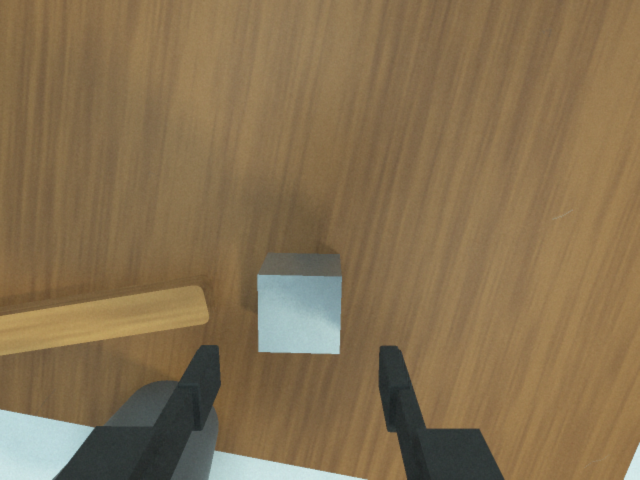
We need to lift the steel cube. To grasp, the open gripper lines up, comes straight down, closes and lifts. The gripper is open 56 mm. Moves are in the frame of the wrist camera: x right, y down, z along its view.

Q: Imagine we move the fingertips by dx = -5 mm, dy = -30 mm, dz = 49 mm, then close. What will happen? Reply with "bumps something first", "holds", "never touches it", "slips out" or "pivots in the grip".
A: holds
